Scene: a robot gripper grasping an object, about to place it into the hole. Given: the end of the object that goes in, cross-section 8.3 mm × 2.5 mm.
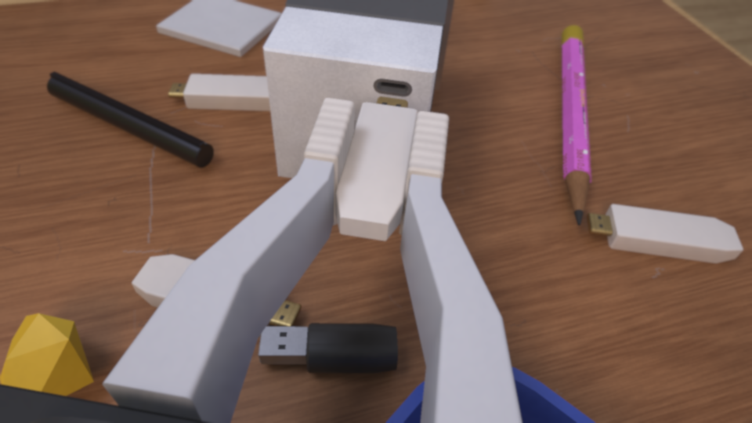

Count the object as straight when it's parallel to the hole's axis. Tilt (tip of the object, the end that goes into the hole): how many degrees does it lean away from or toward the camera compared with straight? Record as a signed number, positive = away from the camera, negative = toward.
2°
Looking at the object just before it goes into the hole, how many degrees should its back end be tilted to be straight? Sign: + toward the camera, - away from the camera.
-2°
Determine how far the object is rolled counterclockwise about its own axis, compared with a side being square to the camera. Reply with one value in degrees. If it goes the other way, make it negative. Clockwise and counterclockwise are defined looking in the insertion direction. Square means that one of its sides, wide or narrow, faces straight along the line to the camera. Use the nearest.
6
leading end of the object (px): [392, 101]
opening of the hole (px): [392, 87]
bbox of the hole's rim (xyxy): [376, 81, 408, 93]
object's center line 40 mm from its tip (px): [368, 206]
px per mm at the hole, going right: 3.7
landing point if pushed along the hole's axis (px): [395, 88]
